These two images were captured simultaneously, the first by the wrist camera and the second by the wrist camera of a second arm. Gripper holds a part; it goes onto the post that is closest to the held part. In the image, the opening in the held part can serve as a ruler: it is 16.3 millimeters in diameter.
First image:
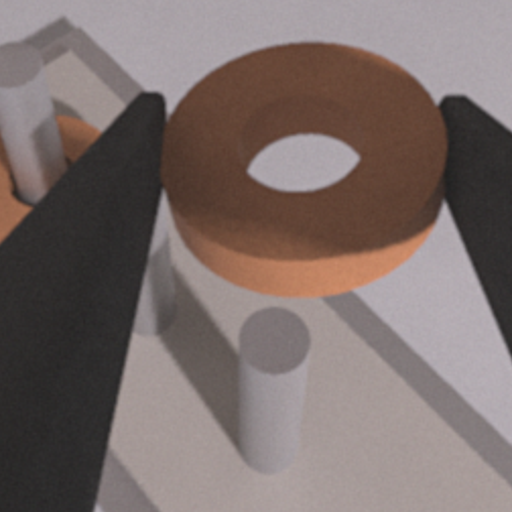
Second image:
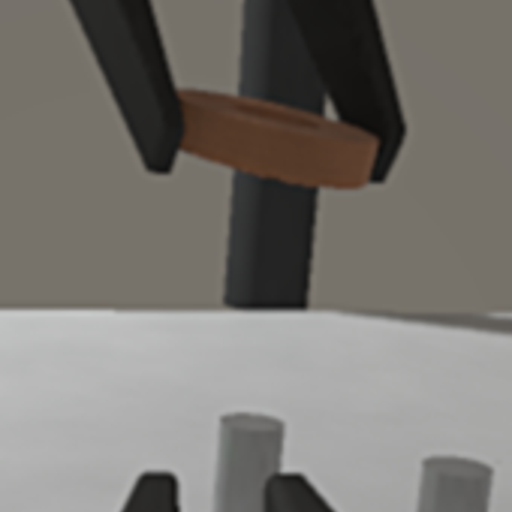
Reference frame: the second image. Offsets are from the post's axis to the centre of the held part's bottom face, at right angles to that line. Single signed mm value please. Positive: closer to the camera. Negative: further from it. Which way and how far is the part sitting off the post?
2
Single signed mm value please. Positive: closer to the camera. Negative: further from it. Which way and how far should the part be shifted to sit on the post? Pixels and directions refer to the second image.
-2
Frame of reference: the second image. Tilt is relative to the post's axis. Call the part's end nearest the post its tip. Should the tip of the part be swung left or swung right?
It should be swung right.
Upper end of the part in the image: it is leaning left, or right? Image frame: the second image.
right
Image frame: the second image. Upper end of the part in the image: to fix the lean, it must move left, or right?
left
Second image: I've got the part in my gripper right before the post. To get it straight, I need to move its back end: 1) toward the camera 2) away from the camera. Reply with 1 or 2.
2
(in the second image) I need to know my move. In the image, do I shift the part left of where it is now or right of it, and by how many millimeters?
Right of it, 2 mm
